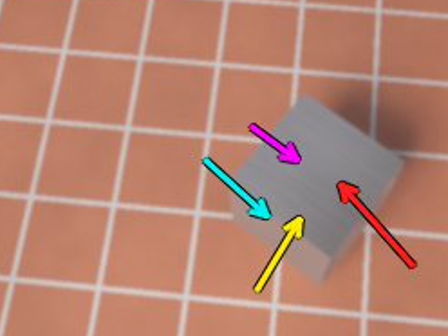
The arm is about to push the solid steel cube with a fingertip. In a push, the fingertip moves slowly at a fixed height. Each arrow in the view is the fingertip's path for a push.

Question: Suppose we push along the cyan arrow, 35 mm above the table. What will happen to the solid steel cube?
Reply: It slides, and turns counterclockwise by about 35° (seen from above).
